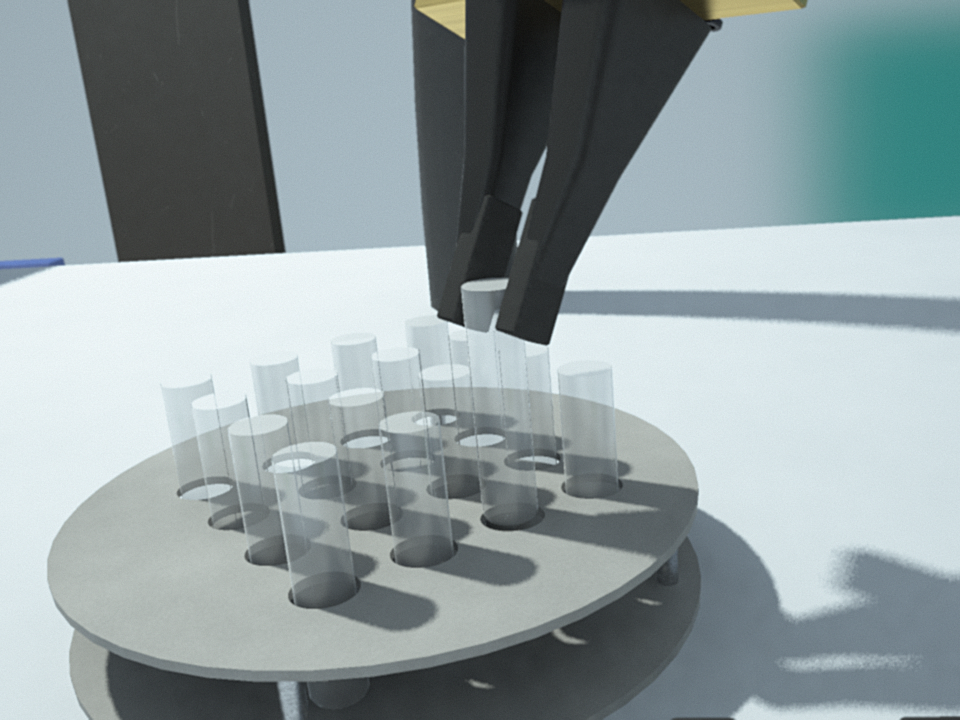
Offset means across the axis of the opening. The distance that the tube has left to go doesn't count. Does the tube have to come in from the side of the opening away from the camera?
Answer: Yes
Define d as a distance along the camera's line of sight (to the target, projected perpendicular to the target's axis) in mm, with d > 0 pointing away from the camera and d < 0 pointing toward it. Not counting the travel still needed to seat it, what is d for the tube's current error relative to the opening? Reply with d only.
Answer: 1.0
